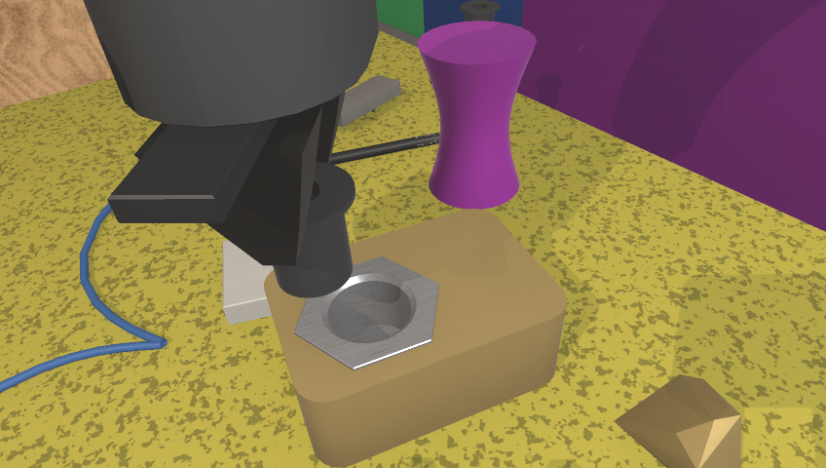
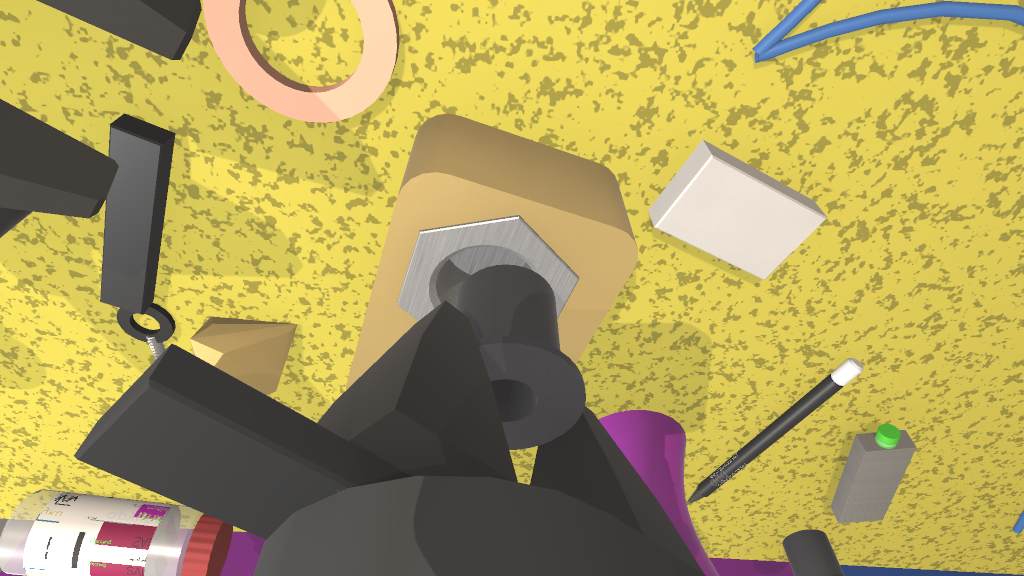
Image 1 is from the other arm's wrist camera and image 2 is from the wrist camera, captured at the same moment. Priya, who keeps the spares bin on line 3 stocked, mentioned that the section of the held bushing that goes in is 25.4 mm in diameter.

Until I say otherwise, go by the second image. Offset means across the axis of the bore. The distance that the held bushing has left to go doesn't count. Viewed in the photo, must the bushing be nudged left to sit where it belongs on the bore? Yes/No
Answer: Yes
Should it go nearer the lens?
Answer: No
